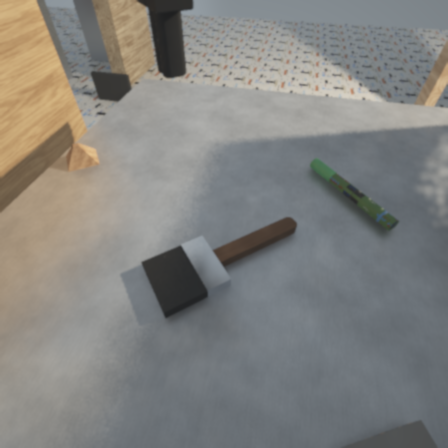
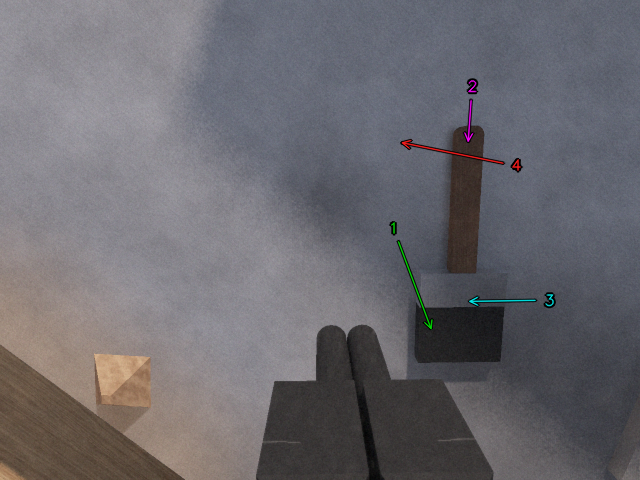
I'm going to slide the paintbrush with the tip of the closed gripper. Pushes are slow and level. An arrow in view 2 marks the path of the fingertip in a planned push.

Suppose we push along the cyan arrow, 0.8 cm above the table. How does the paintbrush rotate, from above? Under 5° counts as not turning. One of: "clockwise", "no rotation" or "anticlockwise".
clockwise

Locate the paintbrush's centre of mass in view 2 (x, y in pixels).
[461, 278]
